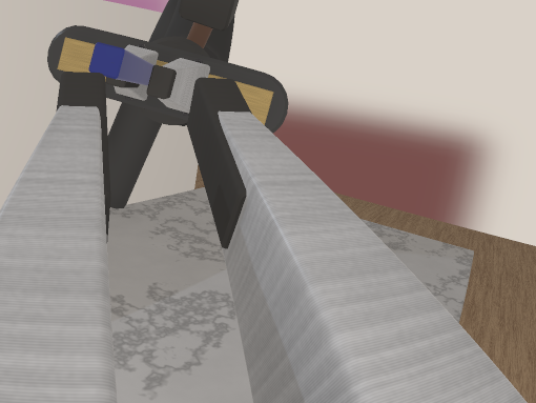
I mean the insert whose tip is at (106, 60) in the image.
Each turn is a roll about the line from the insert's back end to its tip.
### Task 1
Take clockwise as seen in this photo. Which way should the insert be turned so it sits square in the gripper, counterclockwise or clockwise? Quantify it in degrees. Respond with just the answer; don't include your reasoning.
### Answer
0 degrees
